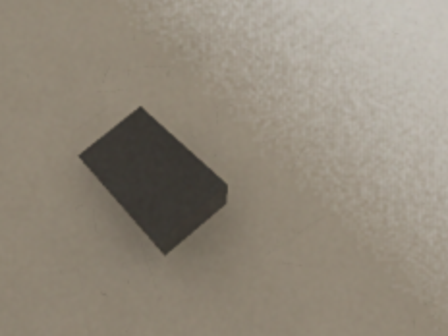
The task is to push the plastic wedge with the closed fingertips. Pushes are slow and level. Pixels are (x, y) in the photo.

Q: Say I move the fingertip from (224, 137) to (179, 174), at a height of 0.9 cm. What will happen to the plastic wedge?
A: It slides along with almost no turn.
